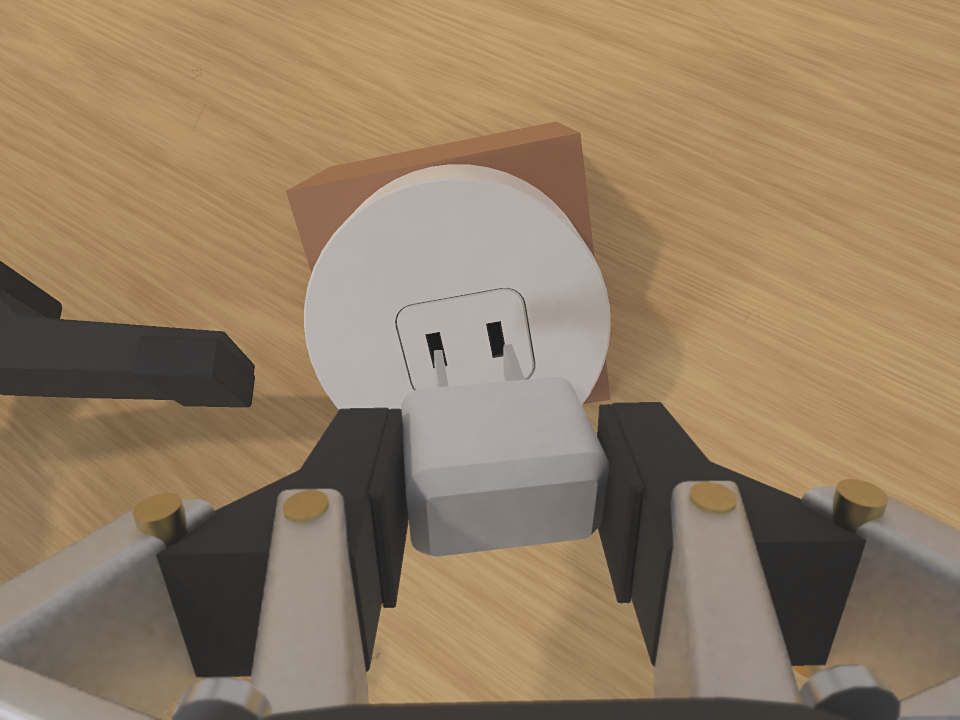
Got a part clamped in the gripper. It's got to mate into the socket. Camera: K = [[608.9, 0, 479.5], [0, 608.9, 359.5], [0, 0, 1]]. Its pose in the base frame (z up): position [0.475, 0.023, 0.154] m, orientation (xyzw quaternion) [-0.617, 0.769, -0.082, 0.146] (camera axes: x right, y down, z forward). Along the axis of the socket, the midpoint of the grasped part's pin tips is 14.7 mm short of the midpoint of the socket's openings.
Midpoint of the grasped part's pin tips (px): [473, 360]
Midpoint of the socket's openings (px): [466, 345]
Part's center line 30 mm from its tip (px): [500, 471]
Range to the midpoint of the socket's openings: 12.6 cm
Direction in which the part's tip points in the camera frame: [-0.14, -0.52, 0.84]
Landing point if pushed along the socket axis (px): [473, 331]
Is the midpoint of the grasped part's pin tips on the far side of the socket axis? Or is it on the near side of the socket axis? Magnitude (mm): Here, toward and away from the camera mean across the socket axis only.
Near side, 3 mm
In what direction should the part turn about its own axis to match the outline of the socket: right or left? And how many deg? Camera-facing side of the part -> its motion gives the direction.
Left, 9.5°
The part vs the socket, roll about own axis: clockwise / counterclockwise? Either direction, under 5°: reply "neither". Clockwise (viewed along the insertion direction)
Clockwise
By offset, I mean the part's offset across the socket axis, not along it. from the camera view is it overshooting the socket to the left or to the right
to the right
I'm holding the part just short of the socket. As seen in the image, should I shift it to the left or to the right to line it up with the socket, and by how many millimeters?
To the left, 1 mm
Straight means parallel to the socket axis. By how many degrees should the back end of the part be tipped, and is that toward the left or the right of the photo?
8.2°, toward the left.
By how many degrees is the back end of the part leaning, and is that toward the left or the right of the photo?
8.2°, toward the right.
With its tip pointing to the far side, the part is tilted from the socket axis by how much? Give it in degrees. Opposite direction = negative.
-7.2
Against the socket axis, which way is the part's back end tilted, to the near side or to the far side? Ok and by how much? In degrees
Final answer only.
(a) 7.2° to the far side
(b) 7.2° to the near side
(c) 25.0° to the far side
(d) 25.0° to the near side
a
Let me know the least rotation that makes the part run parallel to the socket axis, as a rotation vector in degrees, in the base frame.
[-4, 9, -4]
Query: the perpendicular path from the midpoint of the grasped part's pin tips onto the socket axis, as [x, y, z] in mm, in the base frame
[-1.9, 2.2, -1.8]
